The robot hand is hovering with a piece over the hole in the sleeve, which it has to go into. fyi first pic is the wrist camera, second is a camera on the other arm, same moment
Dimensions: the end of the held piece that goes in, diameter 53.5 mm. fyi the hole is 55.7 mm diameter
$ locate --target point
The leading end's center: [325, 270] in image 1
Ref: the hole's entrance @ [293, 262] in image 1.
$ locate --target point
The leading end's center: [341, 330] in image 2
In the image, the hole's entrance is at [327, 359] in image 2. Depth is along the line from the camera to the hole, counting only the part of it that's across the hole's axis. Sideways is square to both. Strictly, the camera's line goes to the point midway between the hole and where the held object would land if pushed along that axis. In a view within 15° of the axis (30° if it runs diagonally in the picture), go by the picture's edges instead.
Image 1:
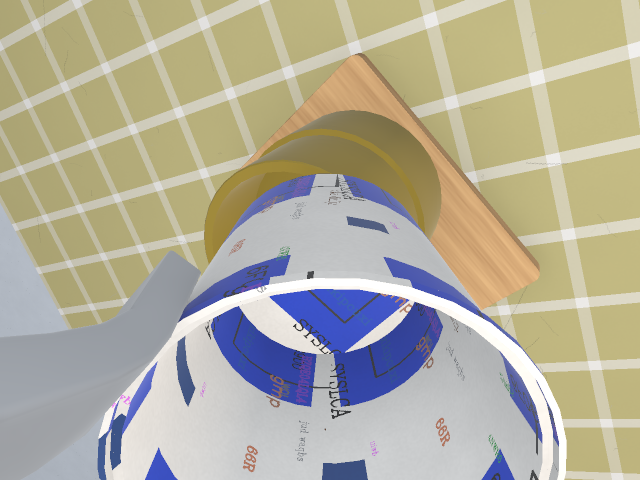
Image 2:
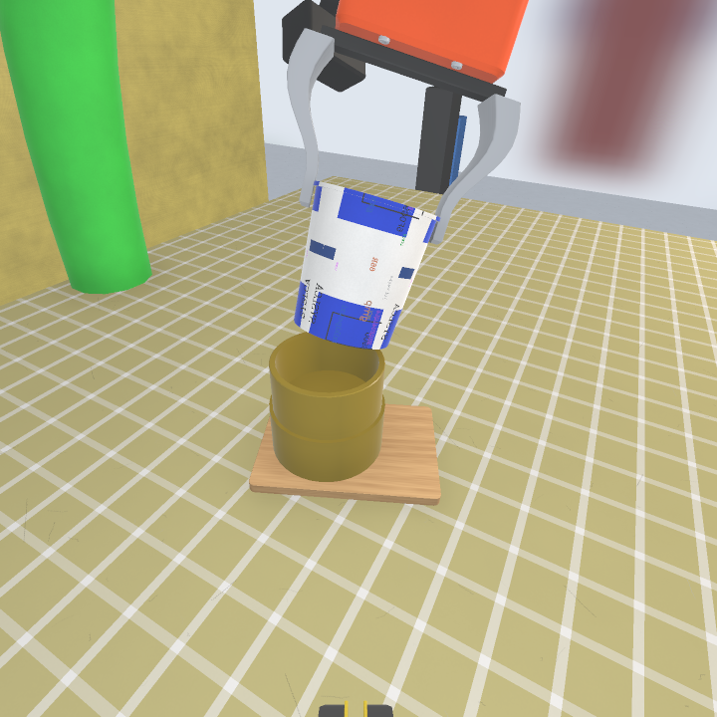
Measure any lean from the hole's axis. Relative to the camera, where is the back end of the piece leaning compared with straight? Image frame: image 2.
Away from the camera

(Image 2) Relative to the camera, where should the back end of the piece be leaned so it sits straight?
Toward the camera

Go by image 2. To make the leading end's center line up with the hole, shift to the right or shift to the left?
Left

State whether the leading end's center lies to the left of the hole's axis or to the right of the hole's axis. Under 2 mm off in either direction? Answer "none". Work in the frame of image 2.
Right

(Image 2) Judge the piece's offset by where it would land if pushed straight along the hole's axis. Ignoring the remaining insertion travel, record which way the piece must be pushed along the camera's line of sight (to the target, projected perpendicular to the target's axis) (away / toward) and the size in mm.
Toward, 13.0 mm

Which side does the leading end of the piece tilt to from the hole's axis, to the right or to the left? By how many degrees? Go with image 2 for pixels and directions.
14° left

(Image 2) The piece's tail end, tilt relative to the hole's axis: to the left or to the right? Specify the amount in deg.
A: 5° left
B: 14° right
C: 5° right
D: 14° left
B

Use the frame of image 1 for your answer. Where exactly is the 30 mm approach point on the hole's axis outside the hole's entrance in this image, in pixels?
[244, 315]

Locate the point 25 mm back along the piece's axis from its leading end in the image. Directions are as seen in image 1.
[327, 319]

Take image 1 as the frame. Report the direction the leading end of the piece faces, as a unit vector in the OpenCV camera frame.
[0.00, -0.38, 0.93]

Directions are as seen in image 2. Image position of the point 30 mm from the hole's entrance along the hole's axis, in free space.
[327, 310]

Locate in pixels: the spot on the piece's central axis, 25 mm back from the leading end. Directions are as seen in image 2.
[353, 286]

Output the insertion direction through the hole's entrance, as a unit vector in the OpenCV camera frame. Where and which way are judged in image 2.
[-0.03, 0.82, 0.57]

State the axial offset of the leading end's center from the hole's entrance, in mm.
10.1

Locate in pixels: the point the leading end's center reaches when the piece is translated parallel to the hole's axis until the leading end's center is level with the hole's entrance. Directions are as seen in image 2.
[341, 346]

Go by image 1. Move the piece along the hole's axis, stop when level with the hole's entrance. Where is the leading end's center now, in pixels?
[338, 254]

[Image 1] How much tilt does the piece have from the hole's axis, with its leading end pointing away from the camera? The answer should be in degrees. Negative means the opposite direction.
+16

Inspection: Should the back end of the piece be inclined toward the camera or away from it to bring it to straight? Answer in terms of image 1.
The back end should be inclined 16° away from the camera.
